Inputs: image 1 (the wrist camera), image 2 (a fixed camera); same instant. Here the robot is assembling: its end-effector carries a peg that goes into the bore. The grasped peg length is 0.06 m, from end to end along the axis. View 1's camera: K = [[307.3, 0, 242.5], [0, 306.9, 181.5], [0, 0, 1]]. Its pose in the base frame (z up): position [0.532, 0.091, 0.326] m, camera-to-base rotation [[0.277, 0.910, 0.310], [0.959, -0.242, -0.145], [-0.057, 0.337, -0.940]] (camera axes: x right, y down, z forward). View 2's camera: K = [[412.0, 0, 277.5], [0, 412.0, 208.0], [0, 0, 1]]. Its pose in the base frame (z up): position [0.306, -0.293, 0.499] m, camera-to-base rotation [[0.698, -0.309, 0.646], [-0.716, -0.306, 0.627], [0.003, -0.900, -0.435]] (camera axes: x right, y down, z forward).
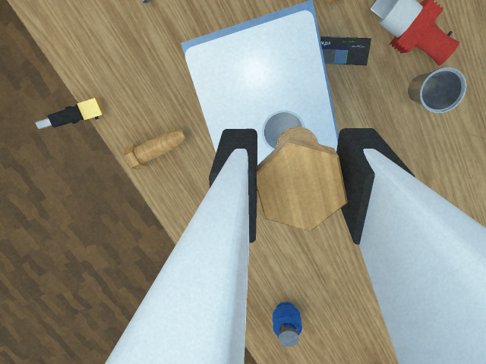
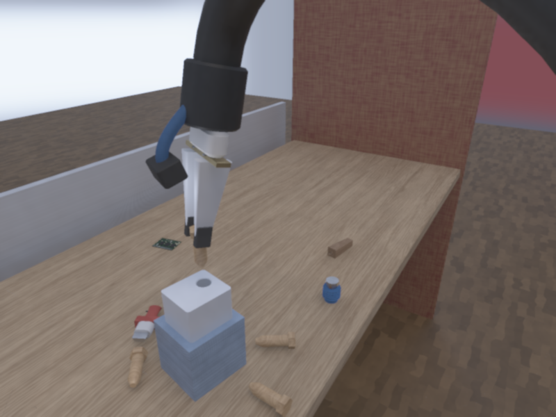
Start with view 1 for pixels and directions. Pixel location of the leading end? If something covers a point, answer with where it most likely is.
(296, 142)
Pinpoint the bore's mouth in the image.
(283, 132)
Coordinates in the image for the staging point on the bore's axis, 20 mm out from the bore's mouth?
(286, 140)
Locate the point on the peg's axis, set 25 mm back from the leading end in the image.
(297, 156)
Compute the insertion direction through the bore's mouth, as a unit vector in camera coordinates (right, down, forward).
[0.06, -0.34, 0.94]
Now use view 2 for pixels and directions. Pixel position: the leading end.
(201, 266)
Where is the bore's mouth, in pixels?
(203, 282)
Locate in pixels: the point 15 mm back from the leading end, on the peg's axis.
(200, 257)
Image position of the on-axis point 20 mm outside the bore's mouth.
(202, 269)
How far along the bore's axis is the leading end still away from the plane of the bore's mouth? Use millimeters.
23 mm
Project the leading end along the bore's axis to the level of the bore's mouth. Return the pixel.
(202, 280)
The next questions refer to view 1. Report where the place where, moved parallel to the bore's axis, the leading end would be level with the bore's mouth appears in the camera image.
(291, 132)
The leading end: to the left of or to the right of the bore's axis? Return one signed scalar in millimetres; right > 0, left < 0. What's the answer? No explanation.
4
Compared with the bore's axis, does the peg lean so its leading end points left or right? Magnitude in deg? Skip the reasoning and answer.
5° right
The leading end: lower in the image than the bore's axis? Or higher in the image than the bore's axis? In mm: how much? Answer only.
0 mm
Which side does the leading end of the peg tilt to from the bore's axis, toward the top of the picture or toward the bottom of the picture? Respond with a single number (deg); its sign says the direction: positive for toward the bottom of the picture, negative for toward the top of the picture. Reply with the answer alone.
0
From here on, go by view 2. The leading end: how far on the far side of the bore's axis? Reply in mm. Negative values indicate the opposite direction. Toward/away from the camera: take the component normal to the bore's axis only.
4
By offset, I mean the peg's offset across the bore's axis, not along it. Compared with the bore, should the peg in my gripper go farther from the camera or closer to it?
It should go closer to the camera.
